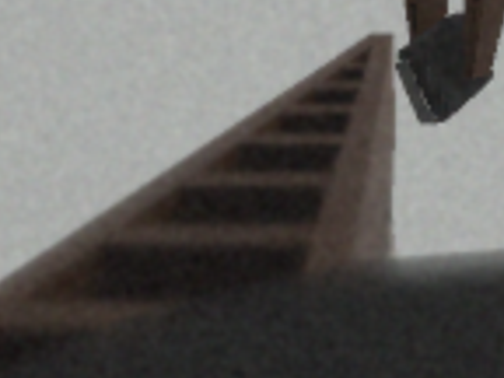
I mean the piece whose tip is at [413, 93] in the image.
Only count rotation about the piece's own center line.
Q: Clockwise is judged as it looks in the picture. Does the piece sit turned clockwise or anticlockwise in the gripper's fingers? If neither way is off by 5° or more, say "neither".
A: Anticlockwise
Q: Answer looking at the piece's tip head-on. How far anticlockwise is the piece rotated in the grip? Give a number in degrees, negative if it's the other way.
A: 20.5
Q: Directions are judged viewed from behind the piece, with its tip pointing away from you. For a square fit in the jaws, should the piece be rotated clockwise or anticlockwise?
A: Anticlockwise
